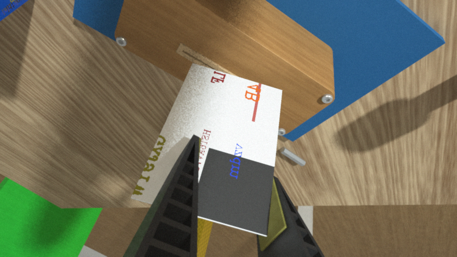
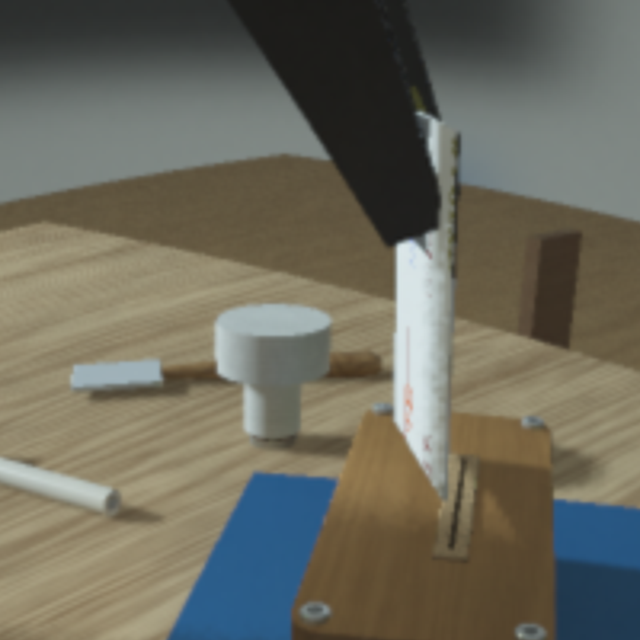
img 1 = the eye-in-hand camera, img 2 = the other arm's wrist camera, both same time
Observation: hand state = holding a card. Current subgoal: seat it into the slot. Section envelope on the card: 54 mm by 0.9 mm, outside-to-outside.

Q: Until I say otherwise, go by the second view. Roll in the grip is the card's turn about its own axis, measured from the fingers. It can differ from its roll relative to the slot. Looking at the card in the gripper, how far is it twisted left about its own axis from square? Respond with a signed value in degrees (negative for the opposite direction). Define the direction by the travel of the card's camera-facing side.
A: -18
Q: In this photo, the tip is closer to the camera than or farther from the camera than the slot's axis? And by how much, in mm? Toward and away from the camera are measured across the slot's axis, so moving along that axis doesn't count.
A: Farther, 7 mm
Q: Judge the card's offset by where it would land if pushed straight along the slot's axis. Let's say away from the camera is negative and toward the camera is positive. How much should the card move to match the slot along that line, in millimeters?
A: +7 mm
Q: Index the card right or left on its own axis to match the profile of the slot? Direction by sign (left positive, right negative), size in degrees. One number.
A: 18
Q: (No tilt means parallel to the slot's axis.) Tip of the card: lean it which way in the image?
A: Left
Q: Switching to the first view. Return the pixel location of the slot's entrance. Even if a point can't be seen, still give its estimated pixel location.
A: [221, 74]
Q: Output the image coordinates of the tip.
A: [237, 77]
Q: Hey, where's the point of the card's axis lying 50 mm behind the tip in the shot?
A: [219, 144]
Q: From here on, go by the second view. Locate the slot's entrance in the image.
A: [458, 500]
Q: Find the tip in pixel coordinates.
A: [418, 458]
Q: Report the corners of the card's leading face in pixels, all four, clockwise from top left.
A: [395, 421], [398, 421], [445, 500], [441, 500]
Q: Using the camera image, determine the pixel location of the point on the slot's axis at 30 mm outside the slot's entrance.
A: [467, 387]
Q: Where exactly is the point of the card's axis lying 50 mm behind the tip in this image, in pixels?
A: [423, 265]
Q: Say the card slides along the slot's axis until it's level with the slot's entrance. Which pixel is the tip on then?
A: [416, 485]
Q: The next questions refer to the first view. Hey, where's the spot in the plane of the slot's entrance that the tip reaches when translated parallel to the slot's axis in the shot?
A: [239, 68]
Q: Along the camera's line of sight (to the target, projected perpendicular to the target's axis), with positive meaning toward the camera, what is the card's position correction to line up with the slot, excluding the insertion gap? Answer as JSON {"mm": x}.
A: {"mm": -9}
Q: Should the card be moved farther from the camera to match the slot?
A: Yes
